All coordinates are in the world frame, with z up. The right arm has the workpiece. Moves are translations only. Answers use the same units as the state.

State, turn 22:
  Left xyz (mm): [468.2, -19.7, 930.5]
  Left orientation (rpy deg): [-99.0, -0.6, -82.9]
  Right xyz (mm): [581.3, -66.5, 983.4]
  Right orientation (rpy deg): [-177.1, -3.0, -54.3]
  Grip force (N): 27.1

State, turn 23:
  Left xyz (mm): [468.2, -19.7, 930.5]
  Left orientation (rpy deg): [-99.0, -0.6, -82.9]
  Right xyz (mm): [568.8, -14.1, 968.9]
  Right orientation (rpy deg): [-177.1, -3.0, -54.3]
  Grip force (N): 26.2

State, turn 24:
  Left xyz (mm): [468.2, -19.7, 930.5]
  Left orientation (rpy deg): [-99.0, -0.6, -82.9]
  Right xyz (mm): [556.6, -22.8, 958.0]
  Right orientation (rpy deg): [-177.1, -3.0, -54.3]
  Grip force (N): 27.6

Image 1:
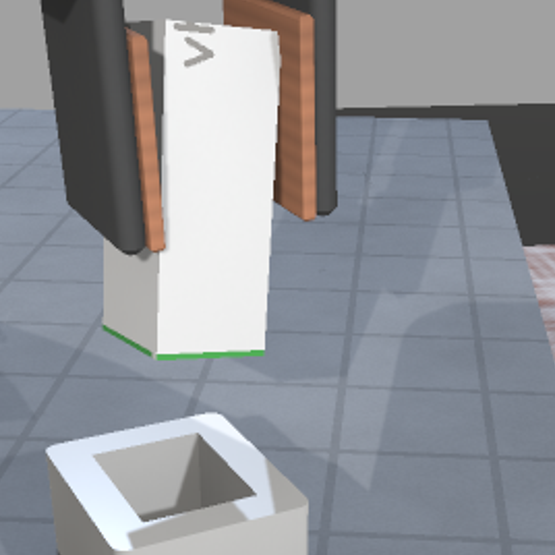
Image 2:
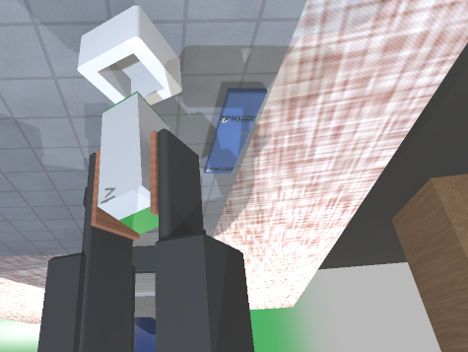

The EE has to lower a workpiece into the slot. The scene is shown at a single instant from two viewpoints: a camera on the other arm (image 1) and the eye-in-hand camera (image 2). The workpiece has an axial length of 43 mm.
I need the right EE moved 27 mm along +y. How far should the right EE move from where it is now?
[0.0, 27.0, 0.0]
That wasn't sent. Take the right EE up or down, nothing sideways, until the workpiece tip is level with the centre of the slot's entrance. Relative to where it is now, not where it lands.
[0.0, 0.0, -21.5]
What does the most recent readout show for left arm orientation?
[-99.0, -0.6, -82.9]
